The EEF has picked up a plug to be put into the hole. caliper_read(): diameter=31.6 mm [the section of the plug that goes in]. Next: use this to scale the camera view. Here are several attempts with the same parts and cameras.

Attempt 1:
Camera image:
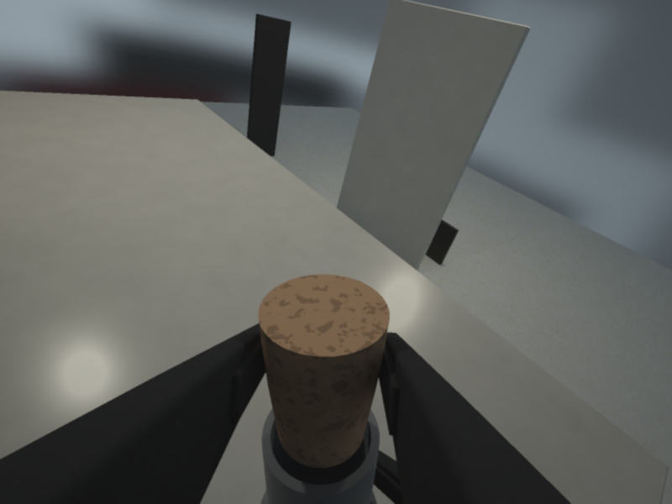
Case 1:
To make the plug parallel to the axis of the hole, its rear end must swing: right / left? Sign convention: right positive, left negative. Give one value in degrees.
0
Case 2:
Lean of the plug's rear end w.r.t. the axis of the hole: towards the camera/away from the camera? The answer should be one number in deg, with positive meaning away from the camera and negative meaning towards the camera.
0
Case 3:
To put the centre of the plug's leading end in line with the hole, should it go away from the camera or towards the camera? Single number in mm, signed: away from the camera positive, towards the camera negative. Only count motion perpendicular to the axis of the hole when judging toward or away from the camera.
0
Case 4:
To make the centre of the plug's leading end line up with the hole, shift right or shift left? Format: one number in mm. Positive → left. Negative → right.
0
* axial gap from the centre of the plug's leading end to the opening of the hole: 4 mm

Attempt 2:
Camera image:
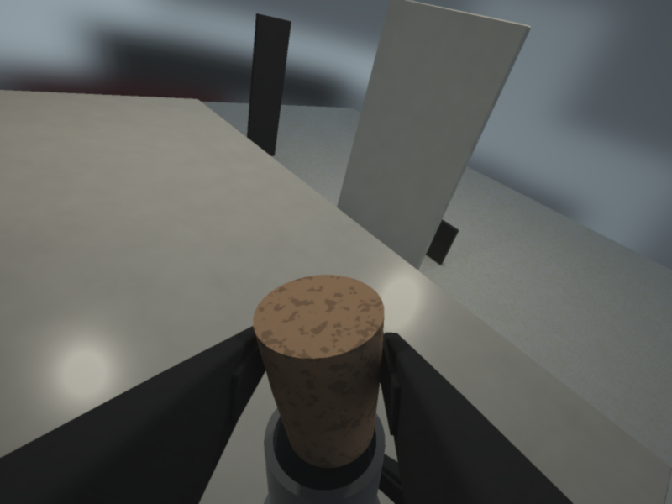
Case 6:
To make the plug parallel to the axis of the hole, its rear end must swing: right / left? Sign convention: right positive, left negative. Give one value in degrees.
+6
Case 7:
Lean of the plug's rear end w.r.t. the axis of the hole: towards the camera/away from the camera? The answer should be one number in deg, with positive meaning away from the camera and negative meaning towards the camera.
-1
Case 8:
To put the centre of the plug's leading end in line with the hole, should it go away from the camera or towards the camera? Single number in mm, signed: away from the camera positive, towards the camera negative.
-3
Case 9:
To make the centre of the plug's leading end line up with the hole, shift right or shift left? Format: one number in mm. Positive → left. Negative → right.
+2
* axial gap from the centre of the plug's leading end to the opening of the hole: 2 mm

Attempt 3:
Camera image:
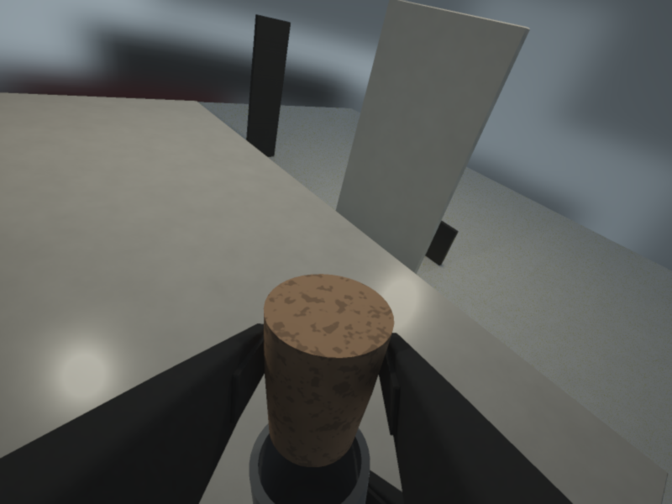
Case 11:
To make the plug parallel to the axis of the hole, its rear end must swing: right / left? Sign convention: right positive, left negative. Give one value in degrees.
-5
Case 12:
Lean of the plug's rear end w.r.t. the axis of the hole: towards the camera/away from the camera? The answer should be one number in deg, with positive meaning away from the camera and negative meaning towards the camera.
0
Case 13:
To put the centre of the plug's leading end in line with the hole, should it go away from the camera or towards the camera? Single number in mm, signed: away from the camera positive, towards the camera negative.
-5
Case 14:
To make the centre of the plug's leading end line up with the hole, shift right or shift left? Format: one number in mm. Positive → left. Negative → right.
+1
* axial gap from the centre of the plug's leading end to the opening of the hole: 9 mm
